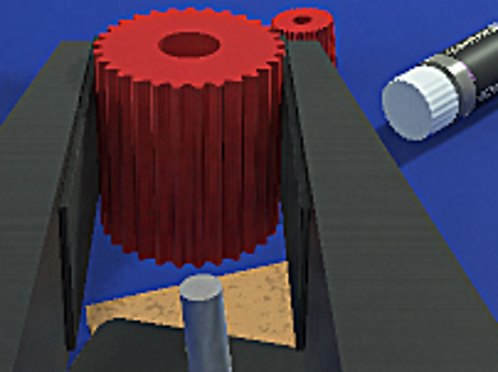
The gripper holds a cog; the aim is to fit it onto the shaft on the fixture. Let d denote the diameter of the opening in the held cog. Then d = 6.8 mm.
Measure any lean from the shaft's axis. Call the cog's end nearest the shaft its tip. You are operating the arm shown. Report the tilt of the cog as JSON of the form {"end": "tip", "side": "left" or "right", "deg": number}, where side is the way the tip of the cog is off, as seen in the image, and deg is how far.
{"end": "tip", "side": "left", "deg": 5}
